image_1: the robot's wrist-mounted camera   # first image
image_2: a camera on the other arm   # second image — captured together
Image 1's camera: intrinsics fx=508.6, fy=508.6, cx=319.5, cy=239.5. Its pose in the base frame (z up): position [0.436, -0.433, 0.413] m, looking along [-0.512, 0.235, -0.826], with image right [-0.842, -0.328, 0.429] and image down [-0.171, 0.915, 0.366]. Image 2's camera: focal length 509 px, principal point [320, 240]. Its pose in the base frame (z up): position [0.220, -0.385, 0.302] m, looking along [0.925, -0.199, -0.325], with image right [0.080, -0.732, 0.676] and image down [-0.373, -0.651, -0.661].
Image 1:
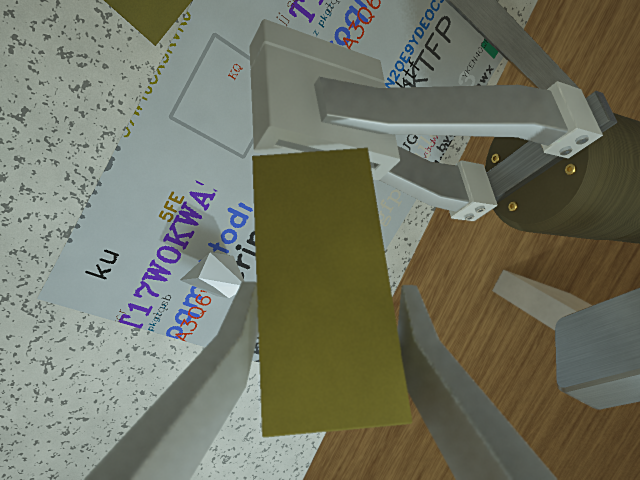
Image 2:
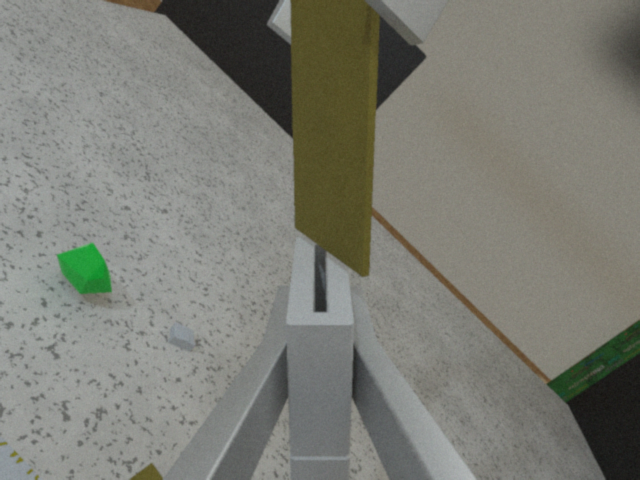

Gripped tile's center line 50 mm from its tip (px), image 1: [323, 287]
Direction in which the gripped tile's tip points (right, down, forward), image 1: [-0.09, -0.89, 0.45]
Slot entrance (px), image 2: [319, 272]
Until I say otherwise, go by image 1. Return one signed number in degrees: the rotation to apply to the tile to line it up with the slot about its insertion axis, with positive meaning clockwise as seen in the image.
28
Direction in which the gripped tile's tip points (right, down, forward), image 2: [0.00, 0.93, 0.37]
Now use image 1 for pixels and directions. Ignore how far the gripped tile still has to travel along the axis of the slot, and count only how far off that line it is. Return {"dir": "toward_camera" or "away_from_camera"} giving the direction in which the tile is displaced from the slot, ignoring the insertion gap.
{"dir": "toward_camera"}
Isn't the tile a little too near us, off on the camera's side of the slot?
Yes
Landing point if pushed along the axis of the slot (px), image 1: [309, 146]
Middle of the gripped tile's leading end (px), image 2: [327, 249]
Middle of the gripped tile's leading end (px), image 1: [310, 153]
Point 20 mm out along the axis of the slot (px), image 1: [335, 203]
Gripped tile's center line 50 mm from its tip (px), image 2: [329, 64]
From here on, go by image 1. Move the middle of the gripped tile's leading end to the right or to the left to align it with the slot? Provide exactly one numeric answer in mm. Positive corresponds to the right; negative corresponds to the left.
7
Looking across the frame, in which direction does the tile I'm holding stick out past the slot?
To the left.
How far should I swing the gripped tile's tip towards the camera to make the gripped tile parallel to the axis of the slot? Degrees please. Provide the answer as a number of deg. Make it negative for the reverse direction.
0
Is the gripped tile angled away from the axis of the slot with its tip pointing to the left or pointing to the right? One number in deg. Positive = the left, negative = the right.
0
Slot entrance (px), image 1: [329, 155]
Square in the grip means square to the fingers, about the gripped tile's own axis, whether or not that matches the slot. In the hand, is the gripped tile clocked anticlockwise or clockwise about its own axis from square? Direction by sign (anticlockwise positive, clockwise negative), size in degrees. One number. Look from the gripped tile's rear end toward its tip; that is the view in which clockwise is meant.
0
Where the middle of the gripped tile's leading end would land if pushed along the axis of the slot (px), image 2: [327, 258]
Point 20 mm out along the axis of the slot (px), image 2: [319, 201]
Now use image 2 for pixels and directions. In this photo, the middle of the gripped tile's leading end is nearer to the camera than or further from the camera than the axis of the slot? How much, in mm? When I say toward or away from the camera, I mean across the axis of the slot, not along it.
Further, 9 mm
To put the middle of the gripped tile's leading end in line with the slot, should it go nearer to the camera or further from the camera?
Nearer
